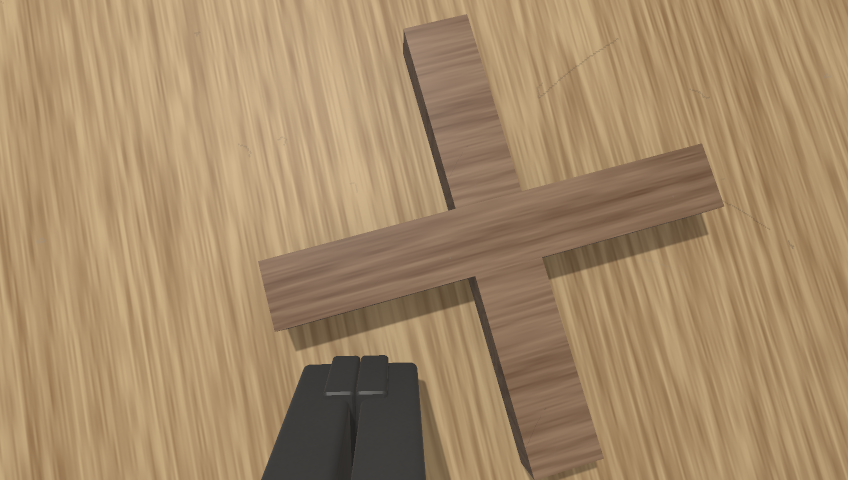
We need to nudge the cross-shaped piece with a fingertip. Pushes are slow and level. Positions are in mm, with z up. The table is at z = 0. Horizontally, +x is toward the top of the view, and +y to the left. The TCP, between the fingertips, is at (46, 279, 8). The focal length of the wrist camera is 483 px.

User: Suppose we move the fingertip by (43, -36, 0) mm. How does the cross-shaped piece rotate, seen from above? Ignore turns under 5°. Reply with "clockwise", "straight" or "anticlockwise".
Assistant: straight

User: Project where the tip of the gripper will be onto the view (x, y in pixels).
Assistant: (497, 233)

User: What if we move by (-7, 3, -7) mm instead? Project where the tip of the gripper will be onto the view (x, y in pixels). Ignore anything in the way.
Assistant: (353, 418)
